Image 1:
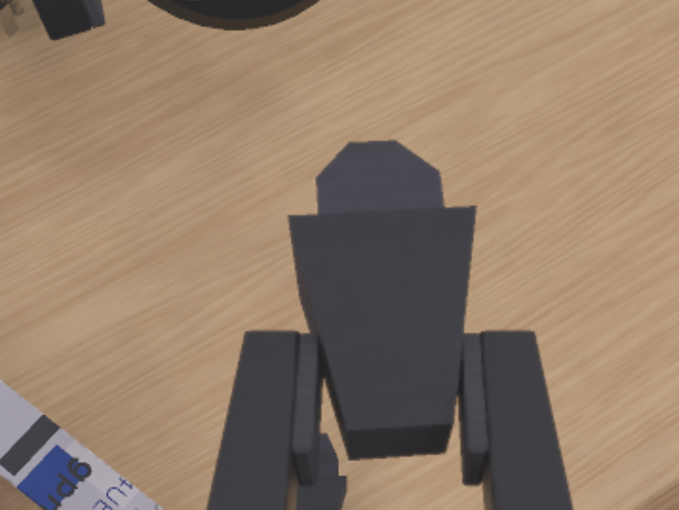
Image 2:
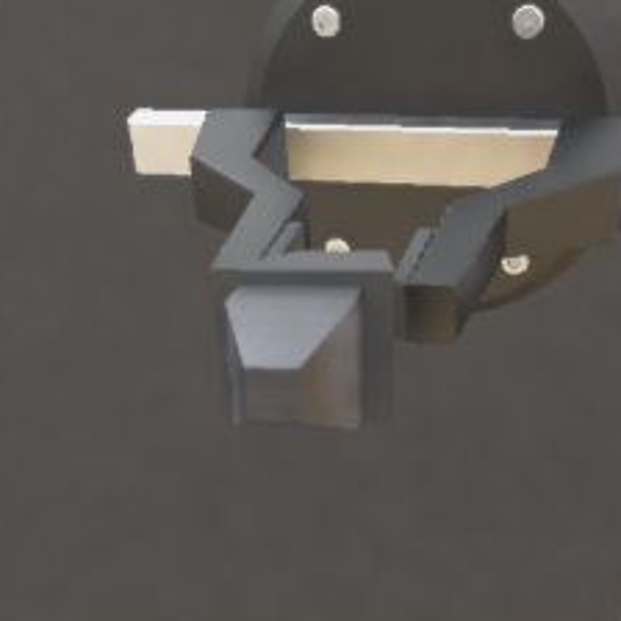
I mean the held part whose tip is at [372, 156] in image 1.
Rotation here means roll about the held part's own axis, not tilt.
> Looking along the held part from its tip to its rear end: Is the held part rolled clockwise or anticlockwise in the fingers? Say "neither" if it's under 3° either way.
neither
